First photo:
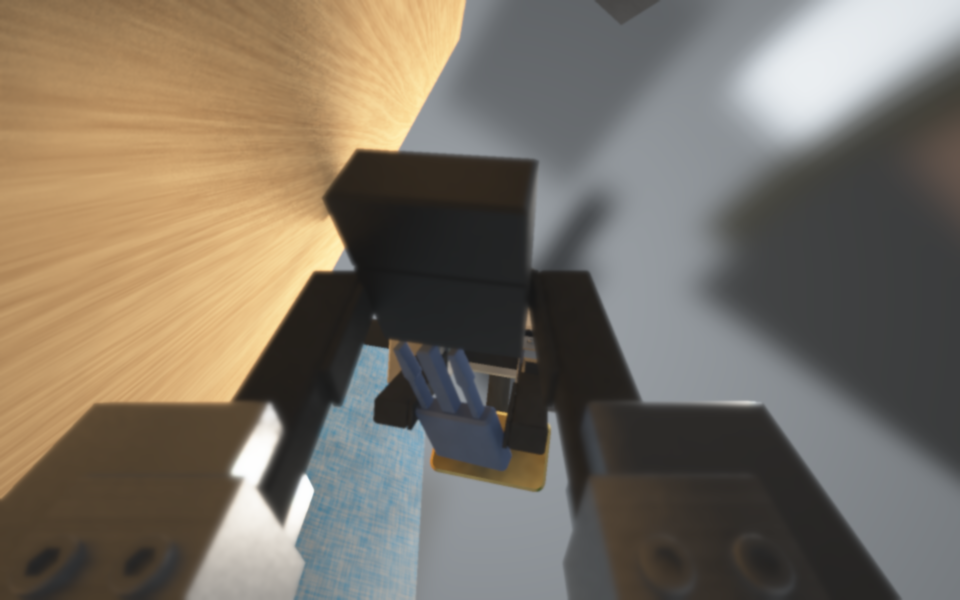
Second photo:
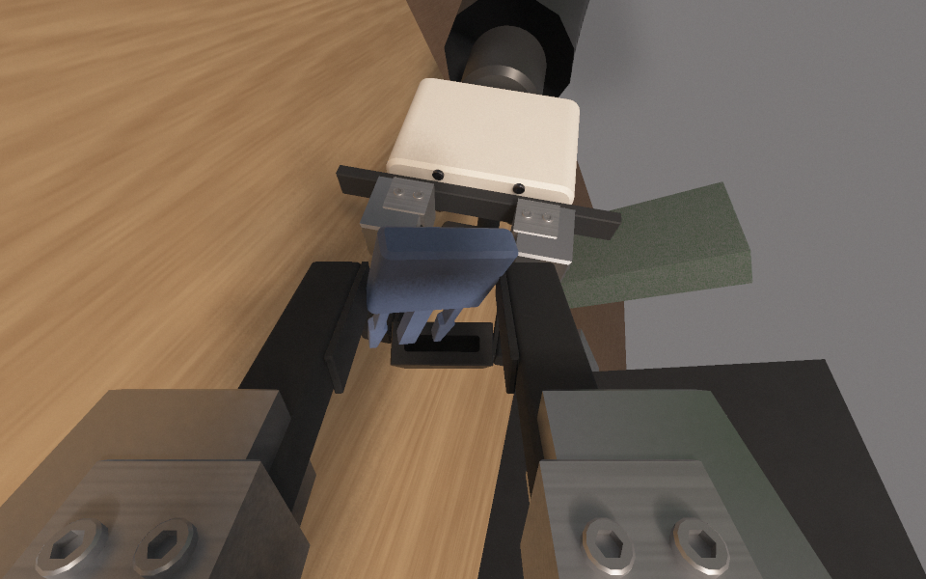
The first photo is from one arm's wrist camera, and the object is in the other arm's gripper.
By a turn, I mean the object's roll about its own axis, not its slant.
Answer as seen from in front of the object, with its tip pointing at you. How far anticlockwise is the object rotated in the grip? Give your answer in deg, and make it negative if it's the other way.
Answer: -13
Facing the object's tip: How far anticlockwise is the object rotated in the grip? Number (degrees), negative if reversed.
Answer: -13
